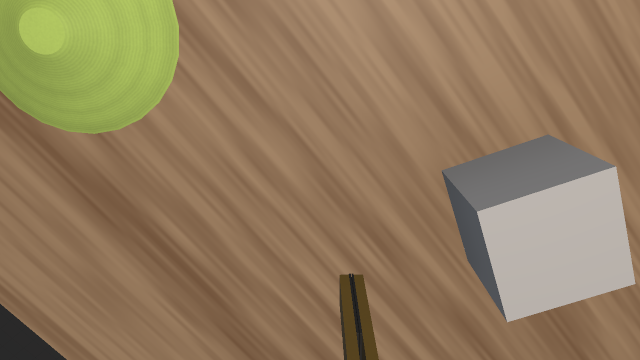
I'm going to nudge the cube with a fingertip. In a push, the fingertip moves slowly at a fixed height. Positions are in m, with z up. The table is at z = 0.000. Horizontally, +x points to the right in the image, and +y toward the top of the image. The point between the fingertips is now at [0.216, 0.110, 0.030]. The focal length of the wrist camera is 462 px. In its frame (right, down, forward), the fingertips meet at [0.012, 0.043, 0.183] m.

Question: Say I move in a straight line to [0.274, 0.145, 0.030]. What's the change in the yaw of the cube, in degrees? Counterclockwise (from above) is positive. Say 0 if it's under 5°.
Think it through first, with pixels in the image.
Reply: The push goes from [350, 288] to [509, 204].
In the image, it goes mostly right.
The center of mass is at [529, 221]. Projected to the push's height, it's at [537, 229].
The push's line passes above the center of mass.
Pushing right, above the center of mass, turns it clockwise.
Answer: -27
